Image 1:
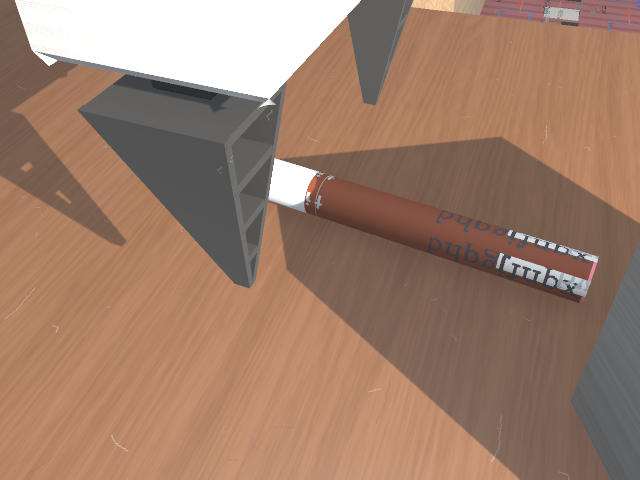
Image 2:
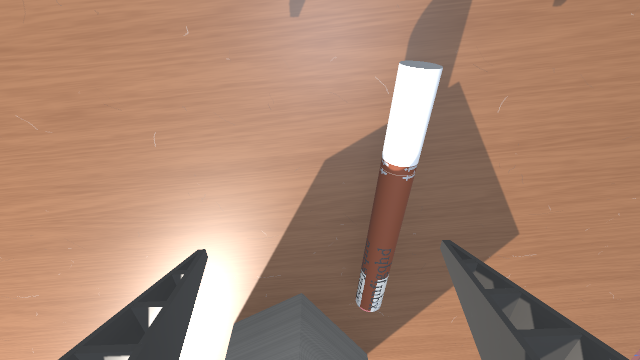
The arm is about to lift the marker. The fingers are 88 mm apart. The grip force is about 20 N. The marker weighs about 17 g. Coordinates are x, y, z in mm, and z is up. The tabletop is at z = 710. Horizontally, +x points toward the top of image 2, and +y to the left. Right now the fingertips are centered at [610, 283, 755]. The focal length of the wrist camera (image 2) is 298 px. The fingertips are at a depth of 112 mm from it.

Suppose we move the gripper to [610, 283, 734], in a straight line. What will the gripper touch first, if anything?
Nothing
